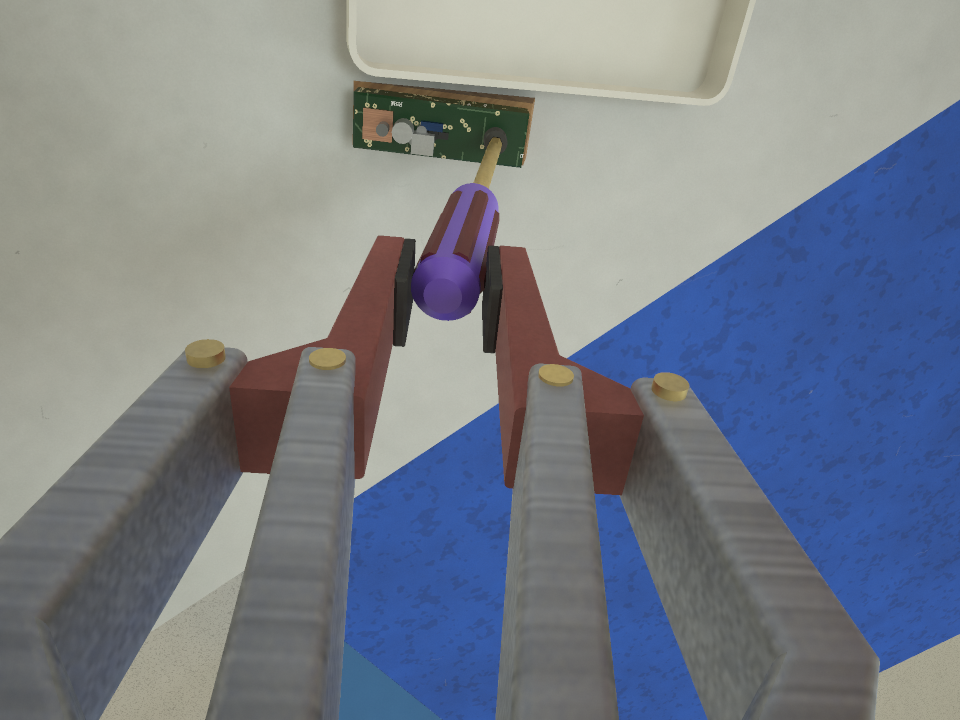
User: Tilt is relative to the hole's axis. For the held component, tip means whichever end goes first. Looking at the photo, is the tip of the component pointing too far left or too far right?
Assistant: It's pointing too far right.
